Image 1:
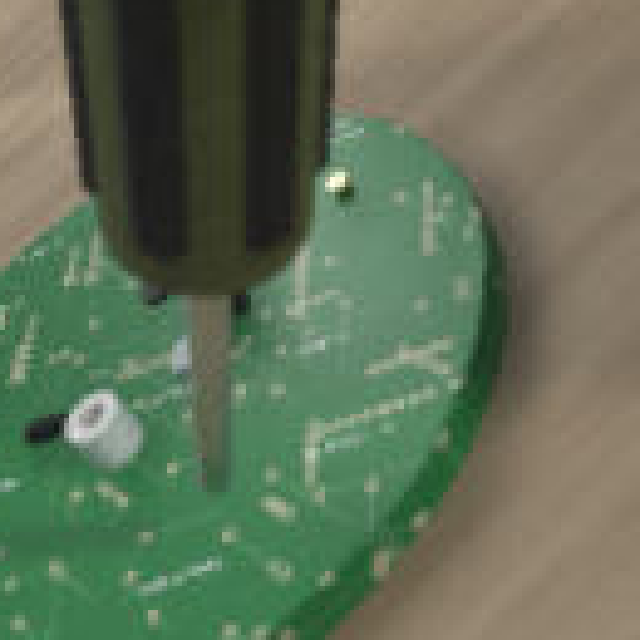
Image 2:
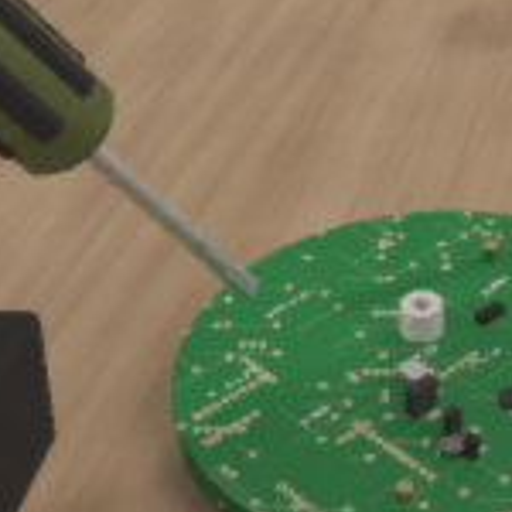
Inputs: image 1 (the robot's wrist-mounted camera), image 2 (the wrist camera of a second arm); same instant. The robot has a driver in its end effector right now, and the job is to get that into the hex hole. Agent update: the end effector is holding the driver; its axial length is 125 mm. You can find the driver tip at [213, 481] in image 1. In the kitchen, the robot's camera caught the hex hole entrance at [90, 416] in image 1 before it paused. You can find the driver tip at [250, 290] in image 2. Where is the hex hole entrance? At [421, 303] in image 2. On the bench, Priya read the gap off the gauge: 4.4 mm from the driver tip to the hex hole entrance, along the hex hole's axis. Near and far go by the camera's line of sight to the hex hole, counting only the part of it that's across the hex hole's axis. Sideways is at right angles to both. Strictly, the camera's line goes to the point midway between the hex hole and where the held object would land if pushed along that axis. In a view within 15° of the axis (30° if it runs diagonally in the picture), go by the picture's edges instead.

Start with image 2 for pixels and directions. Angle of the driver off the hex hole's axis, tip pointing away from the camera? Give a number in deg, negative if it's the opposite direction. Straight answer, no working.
12
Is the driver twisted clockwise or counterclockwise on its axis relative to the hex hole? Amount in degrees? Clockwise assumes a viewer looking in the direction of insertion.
Hard to tell from this view: somewhere between 26° clockwise and 9° counterclockwise. I'd look again from closer, or from another side.
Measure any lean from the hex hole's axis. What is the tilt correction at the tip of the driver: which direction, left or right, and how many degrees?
Left, 32°
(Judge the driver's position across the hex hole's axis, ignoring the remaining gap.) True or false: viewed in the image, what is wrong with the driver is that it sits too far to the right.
False
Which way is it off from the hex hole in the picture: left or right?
Left
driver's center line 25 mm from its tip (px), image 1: [210, 378]
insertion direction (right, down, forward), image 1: [0.52, 0.70, 0.49]
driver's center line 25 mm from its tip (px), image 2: [178, 226]
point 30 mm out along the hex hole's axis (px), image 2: [419, 189]
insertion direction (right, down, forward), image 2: [-0.02, 0.87, 0.49]
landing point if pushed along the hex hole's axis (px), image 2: [252, 306]
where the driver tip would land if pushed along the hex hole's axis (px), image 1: [231, 500]
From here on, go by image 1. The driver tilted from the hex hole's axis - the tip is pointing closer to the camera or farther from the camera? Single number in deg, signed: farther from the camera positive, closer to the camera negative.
30
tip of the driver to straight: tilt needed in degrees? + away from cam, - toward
-30°
